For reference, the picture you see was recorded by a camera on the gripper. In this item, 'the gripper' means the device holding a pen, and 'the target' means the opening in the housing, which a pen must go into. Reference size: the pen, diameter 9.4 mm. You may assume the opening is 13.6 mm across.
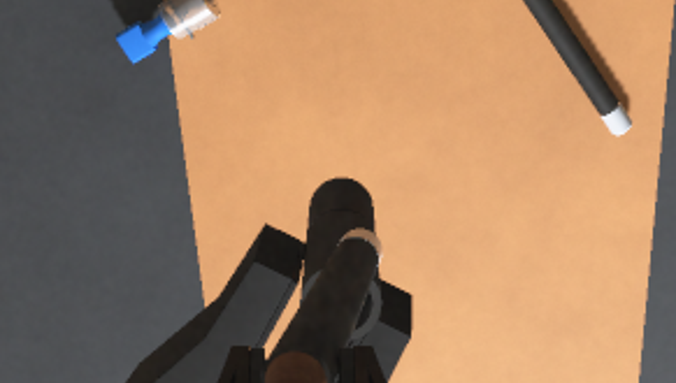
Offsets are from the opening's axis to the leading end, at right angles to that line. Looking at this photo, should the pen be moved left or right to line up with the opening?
It should be moved left.
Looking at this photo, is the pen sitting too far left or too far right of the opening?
It's sitting too far right.
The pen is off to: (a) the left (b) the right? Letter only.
b
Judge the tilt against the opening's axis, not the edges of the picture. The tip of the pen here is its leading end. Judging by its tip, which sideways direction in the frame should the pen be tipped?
Left
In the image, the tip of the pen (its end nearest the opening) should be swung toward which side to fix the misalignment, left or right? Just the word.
left
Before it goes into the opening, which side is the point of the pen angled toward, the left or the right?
It's angled toward the right.
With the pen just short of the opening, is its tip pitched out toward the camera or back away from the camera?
Back away from the camera
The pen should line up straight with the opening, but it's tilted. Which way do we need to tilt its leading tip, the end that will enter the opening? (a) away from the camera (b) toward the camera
b
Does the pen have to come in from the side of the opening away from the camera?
No
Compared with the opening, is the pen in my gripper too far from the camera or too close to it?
It's too close to the camera.
